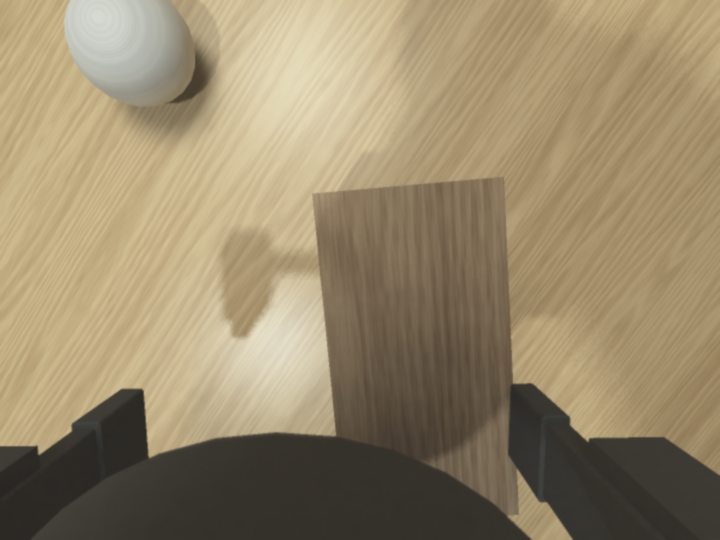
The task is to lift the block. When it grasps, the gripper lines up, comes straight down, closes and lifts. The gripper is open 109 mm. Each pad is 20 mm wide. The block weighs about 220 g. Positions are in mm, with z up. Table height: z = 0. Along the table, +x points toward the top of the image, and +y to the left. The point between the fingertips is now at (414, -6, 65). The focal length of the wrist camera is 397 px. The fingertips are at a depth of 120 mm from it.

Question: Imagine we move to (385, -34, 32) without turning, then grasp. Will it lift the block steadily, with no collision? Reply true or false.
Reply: true
